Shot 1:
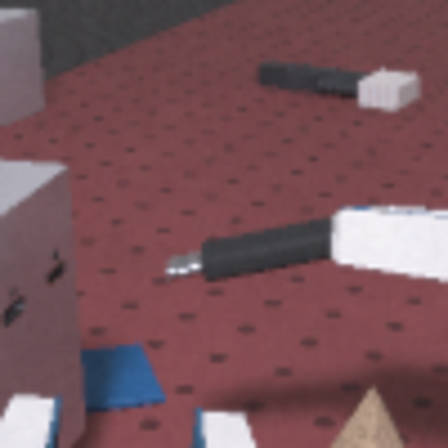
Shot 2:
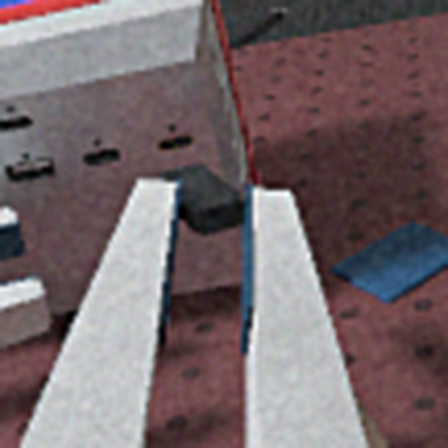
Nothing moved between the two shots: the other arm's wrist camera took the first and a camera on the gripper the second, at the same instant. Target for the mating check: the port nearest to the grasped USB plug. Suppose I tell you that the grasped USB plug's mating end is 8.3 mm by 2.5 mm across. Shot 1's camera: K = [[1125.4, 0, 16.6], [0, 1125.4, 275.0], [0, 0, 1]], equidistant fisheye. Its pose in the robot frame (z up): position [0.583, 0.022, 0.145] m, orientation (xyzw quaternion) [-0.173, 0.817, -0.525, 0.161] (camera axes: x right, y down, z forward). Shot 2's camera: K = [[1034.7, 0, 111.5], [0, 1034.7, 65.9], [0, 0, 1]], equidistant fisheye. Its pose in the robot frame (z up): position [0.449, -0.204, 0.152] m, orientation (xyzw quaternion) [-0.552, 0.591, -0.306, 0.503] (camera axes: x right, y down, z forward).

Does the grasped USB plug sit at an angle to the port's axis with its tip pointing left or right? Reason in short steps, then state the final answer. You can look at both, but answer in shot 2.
Tip at [175, 173]
30 mm back along its center line: [204, 201]
If it were straight, that would be at [166, 240]
The difference has a component of 31.8 px right
At about 5.14 px/mm, that's 31.8 / 5.14 = 6.2 mm
Its tail end leans asin(6.2 / 30) = 12° that way, so its tip points left
Answer: Left

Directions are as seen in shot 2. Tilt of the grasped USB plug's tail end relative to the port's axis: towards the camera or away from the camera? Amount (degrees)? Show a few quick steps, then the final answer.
Tip at [175, 173]
30 mm back along its center line: [204, 201]
If it were straight, that would be at [166, 240]
The difference has a component of 39.1 px towards the camera
At about 4.5 px/mm, that's 39.1 / 4.5 = 8.7 mm
Its tail end leans asin(8.7 / 30) = 17° that way, so its tip points away from the camera
Answer: Towards, 17°

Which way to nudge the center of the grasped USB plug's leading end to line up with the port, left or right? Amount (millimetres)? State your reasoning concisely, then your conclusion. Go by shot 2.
Tip at [175, 173], port at [176, 142]
Gap along the axis ≈ 23.8 mm
Pushed straight in, it lands at [181, 130]
Its miss has a component of 3.7 px right
Scale that way ≈ 4.11 px/mm
Offset = 3.7 / 4.11 = 0.9 mm
Answer: Left, 0.9 mm

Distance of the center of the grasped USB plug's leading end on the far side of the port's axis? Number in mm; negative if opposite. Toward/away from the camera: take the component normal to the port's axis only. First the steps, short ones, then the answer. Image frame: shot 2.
Shot 2: tip at [175, 173], port at [176, 142]
Shot 1: tip at [168, 269], port at [56, 273]
Let g be the gap along the axis, d the offset away from shot 2's camera, and s the offset to the right in shot 2
s ≈ 0.9 mm
In shot 2 it looks 6.7 mm out along the axis: 0.42 g + 0.91 d = 6.7
In shot 1 it looks 21.9 mm out along the axis: 0.91 g + 0.04 d + 0.41 s = 21.9
Solving: g = 23.8 mm, d = -3.6 mm
Answer: -3.6
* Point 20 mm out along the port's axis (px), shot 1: [147, 284]
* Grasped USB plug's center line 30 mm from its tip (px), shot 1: [318, 239]
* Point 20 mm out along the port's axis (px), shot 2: [170, 179]
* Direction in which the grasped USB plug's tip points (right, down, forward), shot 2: [-0.13, -0.08, 0.99]
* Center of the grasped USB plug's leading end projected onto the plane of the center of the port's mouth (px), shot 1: [59, 256]
